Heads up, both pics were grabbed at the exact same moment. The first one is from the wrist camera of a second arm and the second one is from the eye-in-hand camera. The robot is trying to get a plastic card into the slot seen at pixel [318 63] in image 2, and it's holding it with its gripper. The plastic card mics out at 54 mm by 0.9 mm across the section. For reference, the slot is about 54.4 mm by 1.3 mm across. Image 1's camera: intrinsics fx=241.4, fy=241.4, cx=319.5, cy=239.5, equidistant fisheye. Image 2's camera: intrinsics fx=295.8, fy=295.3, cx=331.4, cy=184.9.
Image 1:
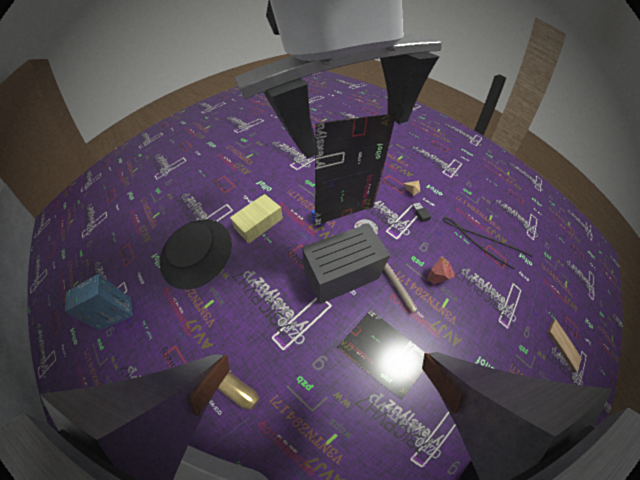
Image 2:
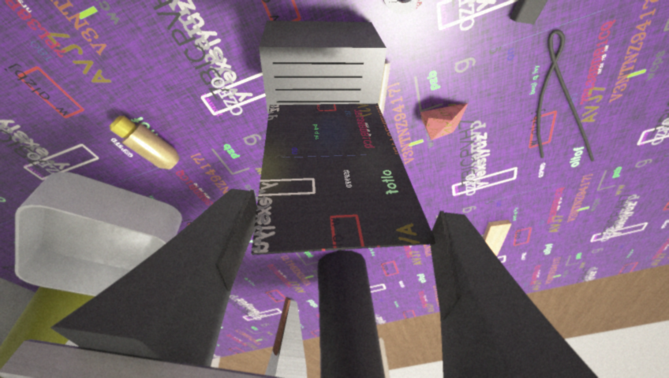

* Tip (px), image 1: (345, 215)
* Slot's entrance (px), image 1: (338, 242)
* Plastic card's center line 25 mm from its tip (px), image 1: (348, 193)
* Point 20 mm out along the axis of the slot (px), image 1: (339, 229)
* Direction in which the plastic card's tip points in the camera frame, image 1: [-0.02, 0.58, 0.81]
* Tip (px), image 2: (324, 104)
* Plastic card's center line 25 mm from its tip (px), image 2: (328, 132)
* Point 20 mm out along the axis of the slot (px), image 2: (320, 77)
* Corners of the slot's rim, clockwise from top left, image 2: (274, 62), (362, 62), (362, 64), (274, 64)
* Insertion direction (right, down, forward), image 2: [-0.07, -0.69, 0.72]
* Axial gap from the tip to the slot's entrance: 43.0 mm
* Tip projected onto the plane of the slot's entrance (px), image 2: (320, 69)
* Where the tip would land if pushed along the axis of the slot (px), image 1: (341, 245)
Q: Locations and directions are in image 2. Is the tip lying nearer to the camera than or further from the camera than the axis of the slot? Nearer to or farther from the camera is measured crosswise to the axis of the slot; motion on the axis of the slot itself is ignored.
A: Further
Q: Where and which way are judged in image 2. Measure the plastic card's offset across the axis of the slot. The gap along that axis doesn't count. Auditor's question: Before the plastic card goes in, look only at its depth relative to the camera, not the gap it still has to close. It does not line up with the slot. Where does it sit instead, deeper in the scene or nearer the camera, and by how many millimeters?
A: Deeper in the scene, 3.8 mm
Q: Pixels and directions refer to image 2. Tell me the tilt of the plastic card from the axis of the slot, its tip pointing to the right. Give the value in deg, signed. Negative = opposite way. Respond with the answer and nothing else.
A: -1
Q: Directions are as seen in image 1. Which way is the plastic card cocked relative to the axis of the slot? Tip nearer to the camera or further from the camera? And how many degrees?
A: Nearer, 1 degree
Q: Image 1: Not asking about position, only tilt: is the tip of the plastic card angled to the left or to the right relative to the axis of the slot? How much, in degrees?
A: Left, 1 degree
